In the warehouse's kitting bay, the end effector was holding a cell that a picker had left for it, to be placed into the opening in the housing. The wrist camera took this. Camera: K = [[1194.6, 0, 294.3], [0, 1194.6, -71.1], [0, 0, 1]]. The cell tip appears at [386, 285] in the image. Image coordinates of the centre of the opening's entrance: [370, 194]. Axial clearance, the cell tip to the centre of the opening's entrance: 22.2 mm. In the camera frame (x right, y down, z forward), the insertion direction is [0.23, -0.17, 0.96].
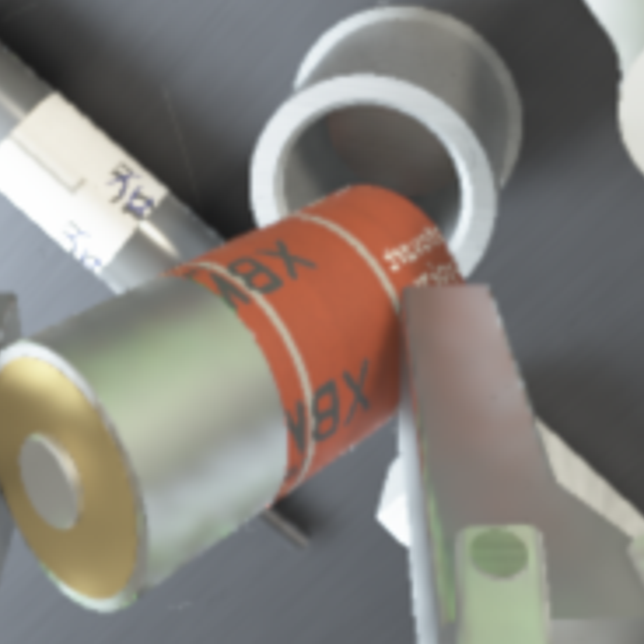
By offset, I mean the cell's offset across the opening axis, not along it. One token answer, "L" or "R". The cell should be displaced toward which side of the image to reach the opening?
L
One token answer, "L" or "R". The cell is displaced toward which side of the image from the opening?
R
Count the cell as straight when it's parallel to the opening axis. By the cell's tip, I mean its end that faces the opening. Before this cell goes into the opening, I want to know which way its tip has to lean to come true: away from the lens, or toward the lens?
Away from the lens
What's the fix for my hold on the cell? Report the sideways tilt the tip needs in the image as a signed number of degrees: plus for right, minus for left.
-27.2°
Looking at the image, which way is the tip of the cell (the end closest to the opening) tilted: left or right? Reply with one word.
right
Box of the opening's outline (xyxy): [281, 106, 462, 281]
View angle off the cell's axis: 46.3 degrees
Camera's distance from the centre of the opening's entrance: 17.6 cm
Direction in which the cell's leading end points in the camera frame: [0.68, -0.15, 0.71]
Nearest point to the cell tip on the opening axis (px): [340, 261]
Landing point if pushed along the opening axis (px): [411, 215]
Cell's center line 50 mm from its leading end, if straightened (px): [293, 551]
